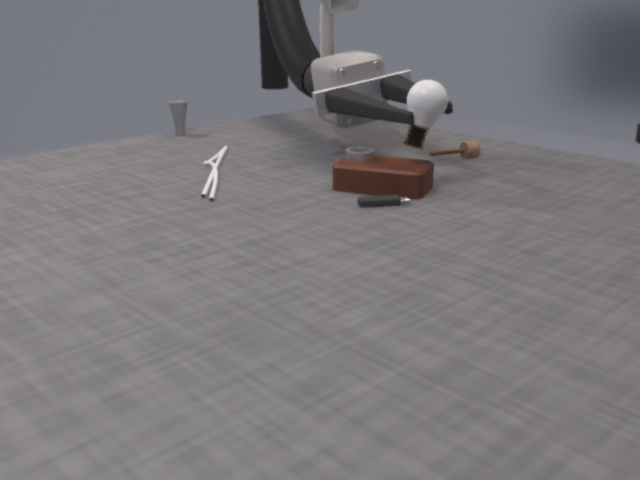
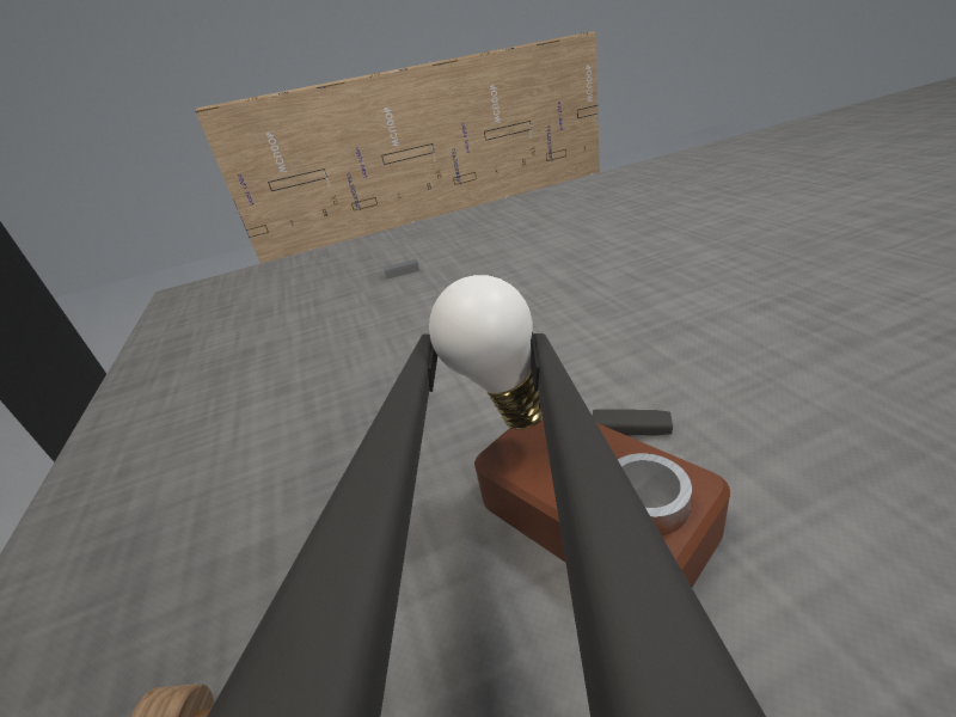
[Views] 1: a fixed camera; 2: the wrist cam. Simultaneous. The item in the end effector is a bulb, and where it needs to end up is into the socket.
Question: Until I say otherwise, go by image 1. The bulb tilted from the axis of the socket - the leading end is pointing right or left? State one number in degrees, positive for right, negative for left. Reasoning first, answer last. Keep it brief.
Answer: Leading end at x=413, y=146
50 mm back along its center line: x=432, y=82
If it were straight, that would be at x=415, y=80
The difference has a component of 17.8 px right
At about 1.34 px/mm, that's 17.8 / 1.34 = 13.3 mm
Its rear end leans asin(13.3 / 50) = 15° that way, so its leading end points left
Answer: -15

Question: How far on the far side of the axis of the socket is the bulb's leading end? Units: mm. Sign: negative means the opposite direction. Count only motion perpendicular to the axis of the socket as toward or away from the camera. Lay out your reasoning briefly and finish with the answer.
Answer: Image 1: leading end at x=413, y=146, socket at x=360, y=149
Image 2: leading end at x=527, y=413, socket at x=646, y=482
Let g be the gap along the axis, d the offset away from image 1's camera, and s the offset to the right in image 1
s ≈ 41.2 mm
In image 1 it looks 2.7 mm out along the axis: 0.97 g + 0.23 d - 0.01 s = 2.7
In image 2 it looks 18.5 mm out along the axis: 0.68 g - 0.72 d + 0.13 s = 18.5
Solving: g = 6.2 mm, d = -12.4 mm
Answer: -12.4

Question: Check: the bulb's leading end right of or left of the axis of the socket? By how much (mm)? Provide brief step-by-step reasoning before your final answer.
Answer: Leading end at x=413, y=146, socket at x=360, y=149
Gap along the axis ≈ 6.0 mm
Pushed straight in, it lands at x=412, y=154
Its miss has a component of 52.6 px right
Scale that way ≈ 1.28 px/mm
Offset = 52.6 / 1.28 = 41.1 mm
Answer: right, 41.1 mm

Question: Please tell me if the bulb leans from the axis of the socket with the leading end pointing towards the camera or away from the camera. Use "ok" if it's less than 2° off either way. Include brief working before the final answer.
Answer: If it were straight, the bulb would be seen about 77° from end-on
It's seen about 85° from end-on
Its rear end leans 85 - 77 = 8° away from the camera, so its leading end points towards the camera
Answer: towards
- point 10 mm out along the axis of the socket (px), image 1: x=360, y=137
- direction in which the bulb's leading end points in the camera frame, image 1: [-0.27, 0.93, 0.25]
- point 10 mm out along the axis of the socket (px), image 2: x=647, y=457
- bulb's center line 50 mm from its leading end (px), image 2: x=459, y=289
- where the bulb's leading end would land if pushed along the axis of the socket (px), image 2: x=529, y=426
